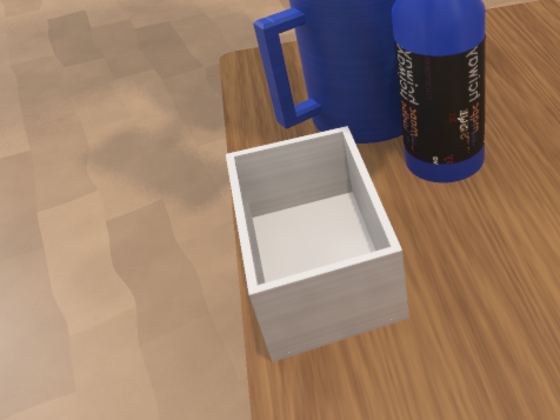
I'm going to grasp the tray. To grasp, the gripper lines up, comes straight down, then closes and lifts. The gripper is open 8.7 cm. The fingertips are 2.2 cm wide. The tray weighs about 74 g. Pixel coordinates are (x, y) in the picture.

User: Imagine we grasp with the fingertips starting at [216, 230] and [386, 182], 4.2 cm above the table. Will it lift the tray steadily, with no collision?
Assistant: Yes.
